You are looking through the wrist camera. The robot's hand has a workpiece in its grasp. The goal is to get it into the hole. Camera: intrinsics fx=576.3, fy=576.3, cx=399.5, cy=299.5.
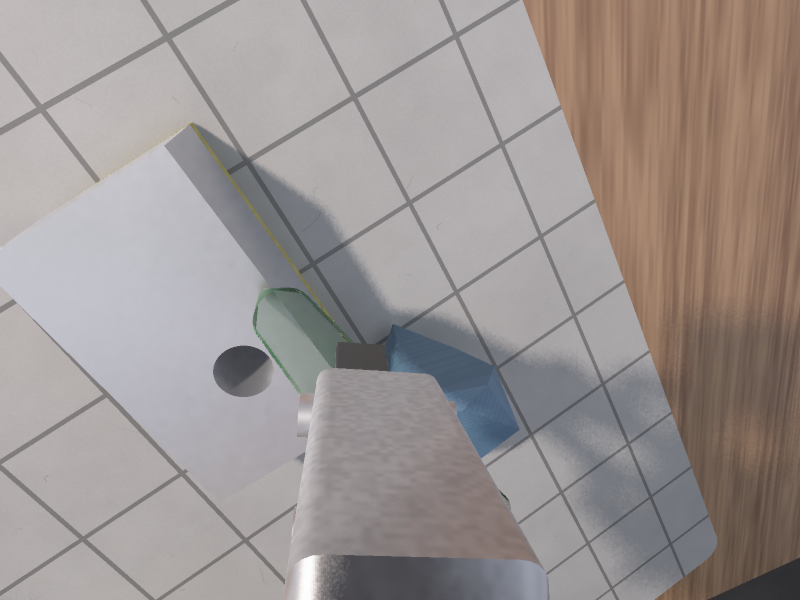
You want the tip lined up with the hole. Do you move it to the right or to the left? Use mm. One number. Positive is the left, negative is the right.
+4
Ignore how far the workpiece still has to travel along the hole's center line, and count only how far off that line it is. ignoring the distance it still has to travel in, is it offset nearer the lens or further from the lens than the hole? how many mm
nearer the lens, 26 mm
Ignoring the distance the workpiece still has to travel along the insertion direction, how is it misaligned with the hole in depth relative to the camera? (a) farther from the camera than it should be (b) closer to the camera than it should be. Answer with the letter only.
b
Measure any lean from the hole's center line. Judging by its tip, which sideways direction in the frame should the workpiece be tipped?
Right
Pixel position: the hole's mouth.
(244, 371)
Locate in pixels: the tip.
(265, 294)
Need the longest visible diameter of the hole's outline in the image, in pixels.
61 px
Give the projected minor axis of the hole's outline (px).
51 px
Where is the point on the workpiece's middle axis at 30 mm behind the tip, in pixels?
(306, 344)
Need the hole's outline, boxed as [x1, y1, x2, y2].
[213, 345, 274, 397]
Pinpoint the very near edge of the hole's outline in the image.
(246, 345)
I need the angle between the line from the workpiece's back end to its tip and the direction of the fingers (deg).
27 degrees
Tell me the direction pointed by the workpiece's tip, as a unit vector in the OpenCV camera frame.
[-0.51, -0.39, 0.77]
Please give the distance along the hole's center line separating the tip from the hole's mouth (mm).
2 mm
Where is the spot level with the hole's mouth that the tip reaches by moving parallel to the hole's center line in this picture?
(265, 292)
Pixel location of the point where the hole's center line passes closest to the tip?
(243, 374)
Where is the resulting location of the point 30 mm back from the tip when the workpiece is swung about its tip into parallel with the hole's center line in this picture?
(262, 345)
